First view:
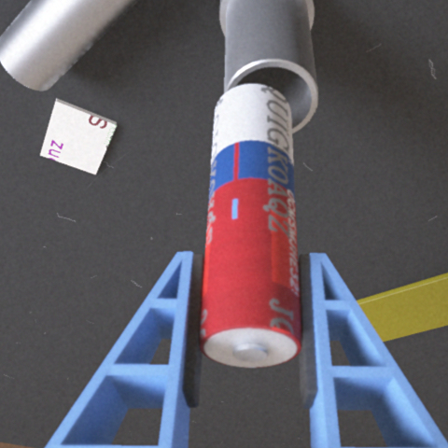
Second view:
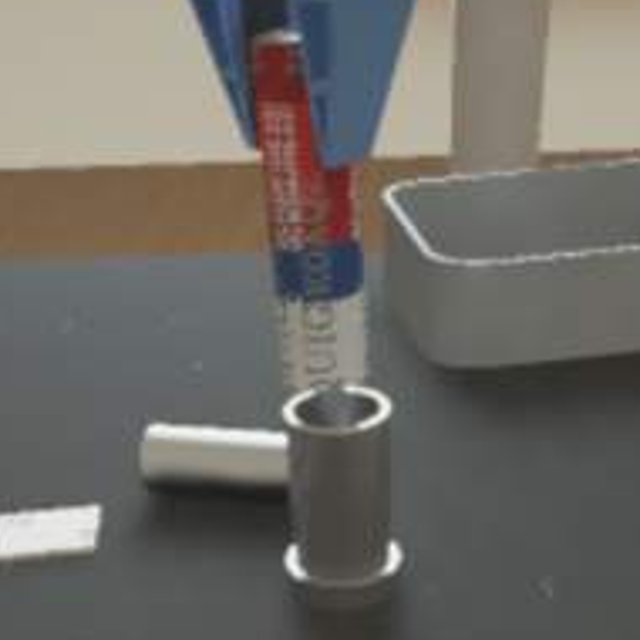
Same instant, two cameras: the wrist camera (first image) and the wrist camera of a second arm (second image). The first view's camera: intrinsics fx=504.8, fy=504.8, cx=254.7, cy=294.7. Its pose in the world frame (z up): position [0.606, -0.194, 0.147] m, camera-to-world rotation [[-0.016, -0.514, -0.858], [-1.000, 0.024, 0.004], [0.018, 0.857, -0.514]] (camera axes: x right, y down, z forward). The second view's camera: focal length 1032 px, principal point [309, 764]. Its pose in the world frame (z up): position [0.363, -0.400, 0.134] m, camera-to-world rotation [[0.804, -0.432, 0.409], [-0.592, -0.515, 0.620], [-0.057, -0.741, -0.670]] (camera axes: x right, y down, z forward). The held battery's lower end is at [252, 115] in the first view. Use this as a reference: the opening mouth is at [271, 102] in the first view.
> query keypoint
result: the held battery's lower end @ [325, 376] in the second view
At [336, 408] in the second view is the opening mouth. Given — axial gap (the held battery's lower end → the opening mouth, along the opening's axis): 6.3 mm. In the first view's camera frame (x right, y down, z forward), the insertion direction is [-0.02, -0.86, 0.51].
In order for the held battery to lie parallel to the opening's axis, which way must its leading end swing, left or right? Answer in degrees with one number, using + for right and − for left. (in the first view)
-1
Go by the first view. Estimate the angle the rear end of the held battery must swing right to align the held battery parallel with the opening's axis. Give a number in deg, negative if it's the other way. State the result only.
1
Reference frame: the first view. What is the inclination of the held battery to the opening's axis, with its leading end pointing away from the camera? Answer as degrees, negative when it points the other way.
-1
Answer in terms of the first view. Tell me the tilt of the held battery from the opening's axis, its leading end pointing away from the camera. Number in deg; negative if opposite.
-1
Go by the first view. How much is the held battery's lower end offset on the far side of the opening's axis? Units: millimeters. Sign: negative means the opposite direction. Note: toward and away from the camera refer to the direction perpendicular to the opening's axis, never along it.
-1.0
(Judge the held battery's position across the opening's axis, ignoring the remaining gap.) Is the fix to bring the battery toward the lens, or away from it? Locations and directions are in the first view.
Away from the lens, 1.0 mm.
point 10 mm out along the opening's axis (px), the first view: [272, 127]
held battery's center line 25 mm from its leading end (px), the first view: [252, 184]
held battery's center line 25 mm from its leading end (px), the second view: [318, 268]
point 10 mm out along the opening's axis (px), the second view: [335, 368]
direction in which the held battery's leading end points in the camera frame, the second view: [0.08, 0.75, 0.66]
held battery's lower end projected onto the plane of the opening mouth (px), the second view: [326, 401]
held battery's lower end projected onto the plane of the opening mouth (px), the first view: [252, 100]
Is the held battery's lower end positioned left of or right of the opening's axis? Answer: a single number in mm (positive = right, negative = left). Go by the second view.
-2.4
